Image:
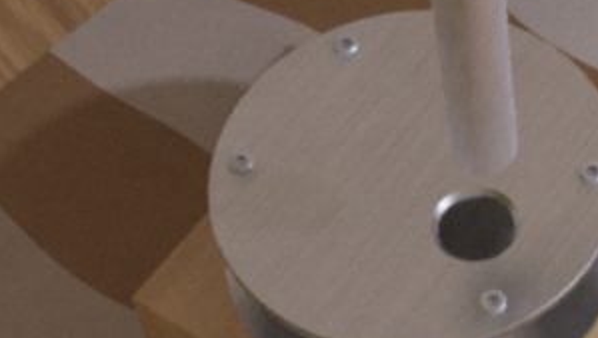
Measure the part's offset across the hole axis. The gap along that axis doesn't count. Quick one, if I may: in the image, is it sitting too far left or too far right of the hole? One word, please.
right
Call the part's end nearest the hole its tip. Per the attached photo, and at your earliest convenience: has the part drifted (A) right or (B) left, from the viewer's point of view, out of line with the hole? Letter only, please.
A
